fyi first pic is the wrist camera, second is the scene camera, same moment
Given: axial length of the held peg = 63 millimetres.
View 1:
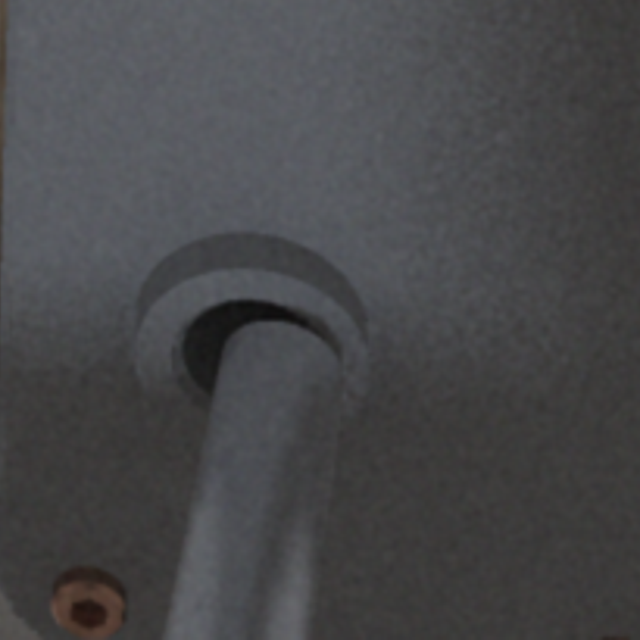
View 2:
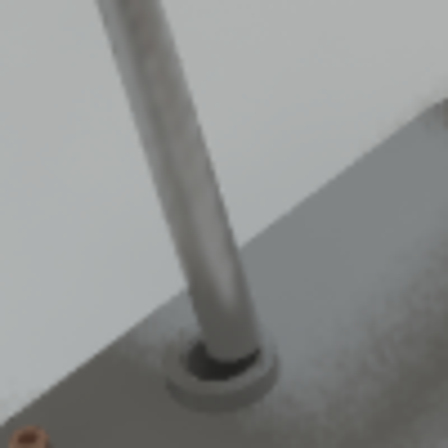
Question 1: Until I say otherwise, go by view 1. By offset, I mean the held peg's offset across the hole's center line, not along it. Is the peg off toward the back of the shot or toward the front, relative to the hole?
Toward the front
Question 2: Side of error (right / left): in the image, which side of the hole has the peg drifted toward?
Right
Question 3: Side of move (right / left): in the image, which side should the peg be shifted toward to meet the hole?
Left
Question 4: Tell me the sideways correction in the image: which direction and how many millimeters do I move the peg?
Left, 1.5 mm
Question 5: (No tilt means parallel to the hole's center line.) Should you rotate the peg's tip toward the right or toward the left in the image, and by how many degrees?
Toward the left, 9°
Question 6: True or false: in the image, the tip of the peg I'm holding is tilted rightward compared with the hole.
True
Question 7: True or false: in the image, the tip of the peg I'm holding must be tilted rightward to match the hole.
False
